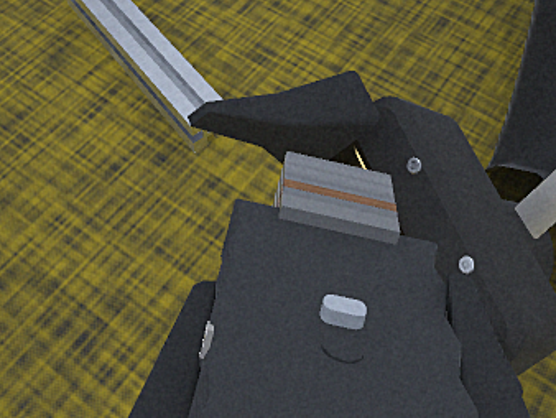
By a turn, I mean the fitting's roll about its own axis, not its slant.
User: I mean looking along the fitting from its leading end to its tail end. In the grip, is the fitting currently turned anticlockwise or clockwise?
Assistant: anticlockwise
